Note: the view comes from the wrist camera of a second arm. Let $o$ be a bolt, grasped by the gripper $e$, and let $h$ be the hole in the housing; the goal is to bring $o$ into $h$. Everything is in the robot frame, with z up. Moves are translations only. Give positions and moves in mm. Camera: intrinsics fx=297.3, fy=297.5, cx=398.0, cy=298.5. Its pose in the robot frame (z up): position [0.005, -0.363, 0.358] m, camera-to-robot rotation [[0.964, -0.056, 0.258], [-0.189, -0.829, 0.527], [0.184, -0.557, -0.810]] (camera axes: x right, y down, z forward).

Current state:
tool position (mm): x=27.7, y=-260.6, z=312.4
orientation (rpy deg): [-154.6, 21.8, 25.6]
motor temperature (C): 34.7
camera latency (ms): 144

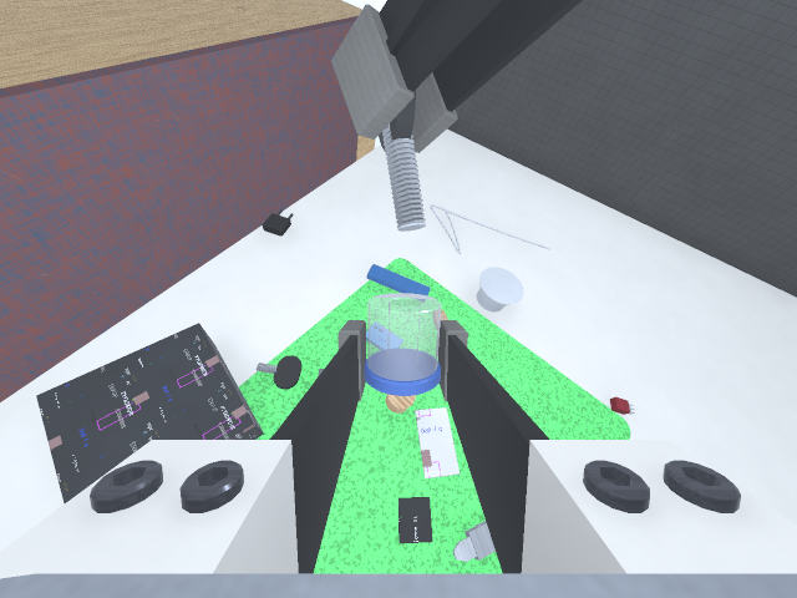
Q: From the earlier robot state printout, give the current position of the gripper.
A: x=27.7, y=-260.6, z=312.4
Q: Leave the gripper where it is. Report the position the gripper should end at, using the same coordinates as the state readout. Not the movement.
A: x=27.7, y=-260.6, z=312.4
